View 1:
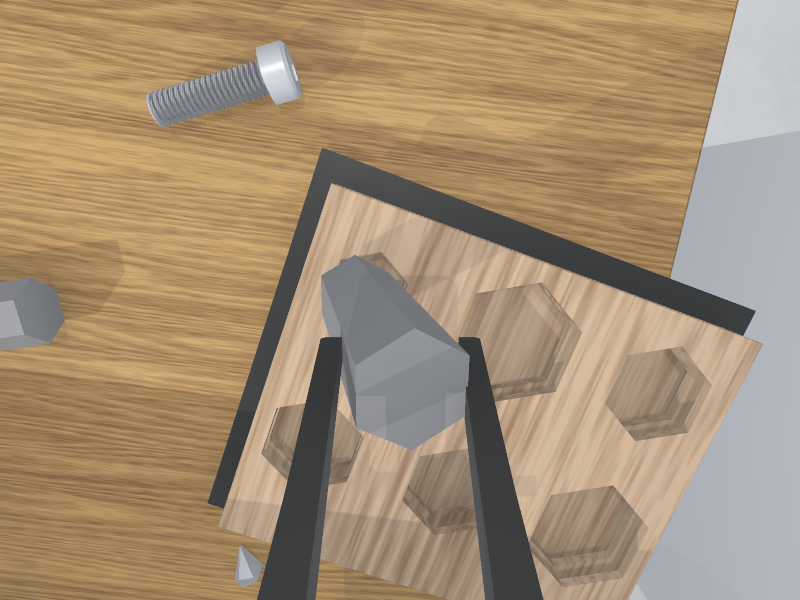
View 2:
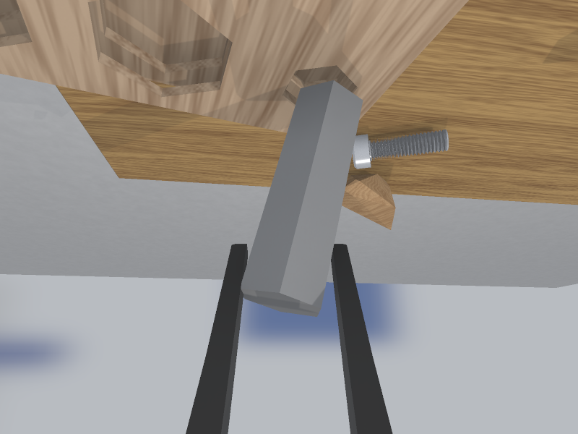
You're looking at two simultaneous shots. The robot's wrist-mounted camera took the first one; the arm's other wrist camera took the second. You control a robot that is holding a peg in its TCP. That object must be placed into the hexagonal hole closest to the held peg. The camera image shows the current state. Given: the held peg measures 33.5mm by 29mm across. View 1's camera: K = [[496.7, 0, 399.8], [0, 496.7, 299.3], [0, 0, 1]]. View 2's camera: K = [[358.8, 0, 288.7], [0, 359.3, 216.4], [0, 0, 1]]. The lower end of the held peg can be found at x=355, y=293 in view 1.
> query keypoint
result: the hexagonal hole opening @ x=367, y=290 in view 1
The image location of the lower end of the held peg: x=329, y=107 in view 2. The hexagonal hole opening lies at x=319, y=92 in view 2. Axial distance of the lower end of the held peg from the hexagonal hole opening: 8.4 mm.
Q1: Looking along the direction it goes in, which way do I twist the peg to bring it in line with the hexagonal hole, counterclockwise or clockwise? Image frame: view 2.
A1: Twist it 20.1° clockwise.
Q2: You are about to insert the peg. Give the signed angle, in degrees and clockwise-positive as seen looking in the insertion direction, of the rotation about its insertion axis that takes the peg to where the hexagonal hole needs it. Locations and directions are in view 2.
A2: +20.1°
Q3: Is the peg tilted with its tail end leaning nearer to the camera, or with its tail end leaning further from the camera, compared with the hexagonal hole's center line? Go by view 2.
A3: Nearer
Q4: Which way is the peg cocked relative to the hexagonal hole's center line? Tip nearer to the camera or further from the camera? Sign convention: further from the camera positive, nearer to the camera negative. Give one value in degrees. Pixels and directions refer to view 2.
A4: +6.5
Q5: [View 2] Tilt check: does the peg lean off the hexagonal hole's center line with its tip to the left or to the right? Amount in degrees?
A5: Right, 13.0°
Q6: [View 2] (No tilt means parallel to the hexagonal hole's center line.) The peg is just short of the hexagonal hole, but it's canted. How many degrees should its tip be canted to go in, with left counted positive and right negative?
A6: +13.0°
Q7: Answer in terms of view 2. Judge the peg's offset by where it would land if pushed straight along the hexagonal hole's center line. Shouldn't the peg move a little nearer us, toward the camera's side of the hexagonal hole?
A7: Yes
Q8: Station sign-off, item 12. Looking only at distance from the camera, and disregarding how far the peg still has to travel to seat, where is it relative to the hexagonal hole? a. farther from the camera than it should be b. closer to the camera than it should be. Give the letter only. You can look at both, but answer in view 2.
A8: a
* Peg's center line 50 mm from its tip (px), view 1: x=378, y=331
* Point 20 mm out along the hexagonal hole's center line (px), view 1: x=364, y=299
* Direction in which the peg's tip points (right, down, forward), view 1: [-0.24, -0.27, 0.93]
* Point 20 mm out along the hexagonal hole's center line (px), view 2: x=320, y=127
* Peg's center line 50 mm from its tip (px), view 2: x=306, y=197
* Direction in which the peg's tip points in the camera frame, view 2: [0.24, -0.88, 0.41]
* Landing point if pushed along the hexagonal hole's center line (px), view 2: x=328, y=92
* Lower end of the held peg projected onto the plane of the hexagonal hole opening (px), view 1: x=357, y=289
